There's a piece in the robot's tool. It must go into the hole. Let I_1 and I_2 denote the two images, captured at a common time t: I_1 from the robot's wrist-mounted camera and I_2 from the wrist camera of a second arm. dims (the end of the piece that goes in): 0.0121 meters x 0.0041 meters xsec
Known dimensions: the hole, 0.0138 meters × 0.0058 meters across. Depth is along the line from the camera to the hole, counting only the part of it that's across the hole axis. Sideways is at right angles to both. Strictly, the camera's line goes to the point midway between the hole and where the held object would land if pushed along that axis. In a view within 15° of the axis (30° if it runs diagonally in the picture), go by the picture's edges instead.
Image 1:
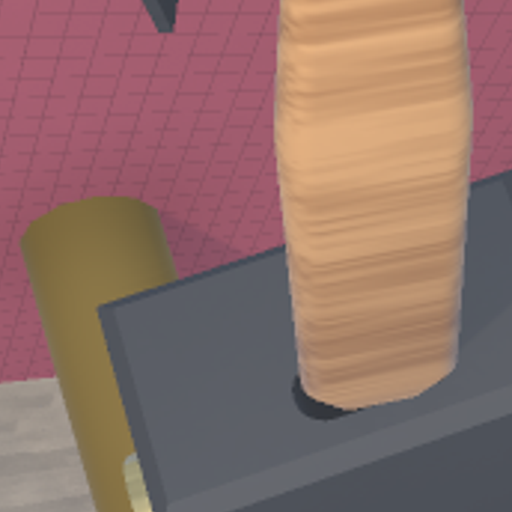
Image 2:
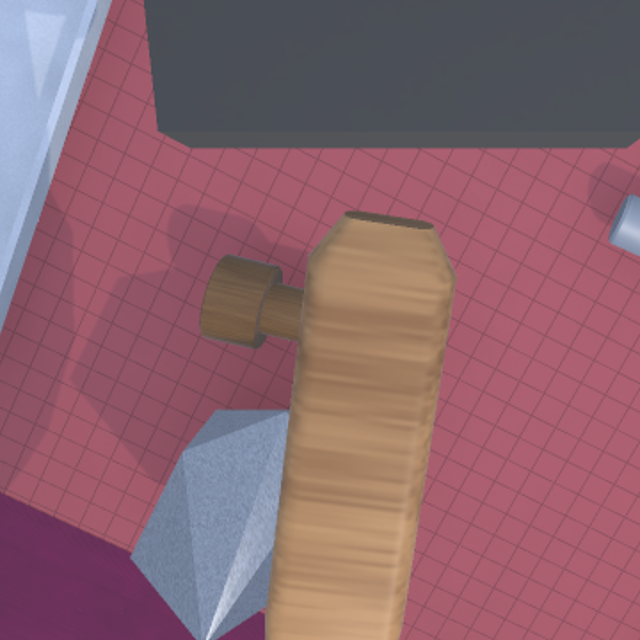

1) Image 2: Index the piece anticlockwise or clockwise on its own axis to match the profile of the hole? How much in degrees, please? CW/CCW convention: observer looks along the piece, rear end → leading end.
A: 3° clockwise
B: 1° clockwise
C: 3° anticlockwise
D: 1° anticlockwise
C
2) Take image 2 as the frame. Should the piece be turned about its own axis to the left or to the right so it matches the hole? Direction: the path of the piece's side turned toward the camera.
left
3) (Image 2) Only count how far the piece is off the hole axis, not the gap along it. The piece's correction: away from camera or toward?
Away from the camera.
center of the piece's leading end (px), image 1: x=379, y=389
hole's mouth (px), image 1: x=373, y=372
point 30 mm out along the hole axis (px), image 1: x=289, y=192
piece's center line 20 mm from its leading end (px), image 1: x=377, y=263
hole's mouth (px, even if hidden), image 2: x=400, y=134
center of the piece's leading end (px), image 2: x=389, y=219
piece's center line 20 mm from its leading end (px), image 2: x=358, y=442
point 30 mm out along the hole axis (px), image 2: x=416, y=459
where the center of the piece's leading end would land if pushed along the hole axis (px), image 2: x=385, y=146
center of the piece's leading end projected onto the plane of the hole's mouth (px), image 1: x=393, y=418
